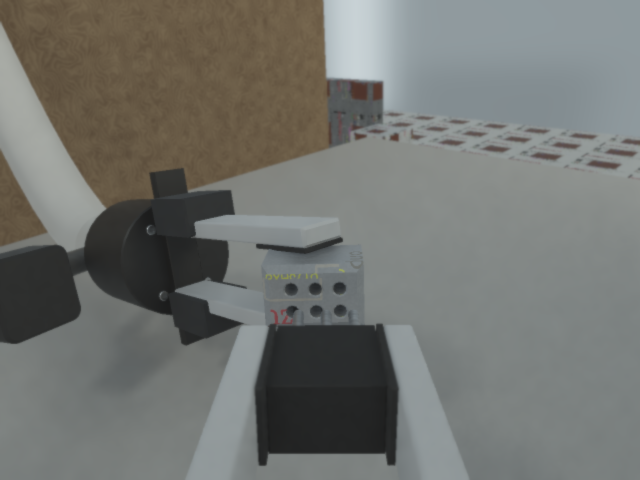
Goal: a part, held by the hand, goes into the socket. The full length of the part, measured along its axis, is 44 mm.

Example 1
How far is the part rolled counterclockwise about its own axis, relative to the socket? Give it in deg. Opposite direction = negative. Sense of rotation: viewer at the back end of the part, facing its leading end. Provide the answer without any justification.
-2
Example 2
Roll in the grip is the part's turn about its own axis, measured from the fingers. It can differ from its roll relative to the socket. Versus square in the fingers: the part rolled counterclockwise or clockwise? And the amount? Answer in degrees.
0 degrees
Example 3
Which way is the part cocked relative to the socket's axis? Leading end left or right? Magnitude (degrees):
Left, 2 degrees
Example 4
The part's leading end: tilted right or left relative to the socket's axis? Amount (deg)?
Left, 2 degrees
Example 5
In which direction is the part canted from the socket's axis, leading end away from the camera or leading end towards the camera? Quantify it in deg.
0 degrees
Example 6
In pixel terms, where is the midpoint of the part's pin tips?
[326, 327]
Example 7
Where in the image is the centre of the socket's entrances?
[315, 301]
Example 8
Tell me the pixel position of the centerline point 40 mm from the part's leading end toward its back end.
[326, 410]
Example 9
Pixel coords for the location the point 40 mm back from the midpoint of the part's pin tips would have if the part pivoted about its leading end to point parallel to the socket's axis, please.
[321, 409]
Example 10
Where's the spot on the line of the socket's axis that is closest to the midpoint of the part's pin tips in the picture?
[312, 326]
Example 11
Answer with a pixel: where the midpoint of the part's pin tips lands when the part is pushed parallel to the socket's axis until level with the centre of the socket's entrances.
[327, 301]
